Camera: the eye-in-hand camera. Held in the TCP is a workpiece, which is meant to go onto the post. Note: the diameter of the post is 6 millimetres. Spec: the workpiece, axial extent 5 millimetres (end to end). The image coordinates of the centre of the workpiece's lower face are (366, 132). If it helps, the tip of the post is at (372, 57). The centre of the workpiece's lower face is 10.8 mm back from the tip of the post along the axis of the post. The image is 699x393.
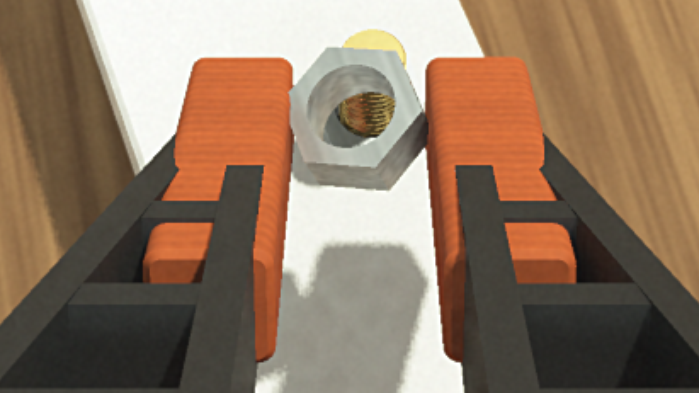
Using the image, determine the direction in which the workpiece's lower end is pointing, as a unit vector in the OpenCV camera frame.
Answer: [0.23, 0.44, 0.87]
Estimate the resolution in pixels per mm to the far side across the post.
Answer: 10.2
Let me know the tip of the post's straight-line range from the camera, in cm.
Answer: 15.5 cm
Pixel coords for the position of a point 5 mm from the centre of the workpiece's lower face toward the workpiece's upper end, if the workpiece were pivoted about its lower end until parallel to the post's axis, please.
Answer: (366, 103)
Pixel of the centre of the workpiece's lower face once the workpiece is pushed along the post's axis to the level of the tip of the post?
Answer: (365, 188)
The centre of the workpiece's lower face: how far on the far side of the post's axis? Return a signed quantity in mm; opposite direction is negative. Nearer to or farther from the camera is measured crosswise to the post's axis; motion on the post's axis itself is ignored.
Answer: -12.4
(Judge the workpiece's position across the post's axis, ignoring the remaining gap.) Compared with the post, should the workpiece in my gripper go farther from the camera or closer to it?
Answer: It should go farther from the camera.
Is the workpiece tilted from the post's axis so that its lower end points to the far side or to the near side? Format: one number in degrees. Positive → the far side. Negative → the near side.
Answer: +2
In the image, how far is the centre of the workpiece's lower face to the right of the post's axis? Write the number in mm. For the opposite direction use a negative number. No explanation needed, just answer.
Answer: -0.5
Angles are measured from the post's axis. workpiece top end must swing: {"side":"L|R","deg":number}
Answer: {"side":"R","deg":13}
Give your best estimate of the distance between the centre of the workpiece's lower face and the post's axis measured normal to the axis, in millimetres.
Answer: 12.4
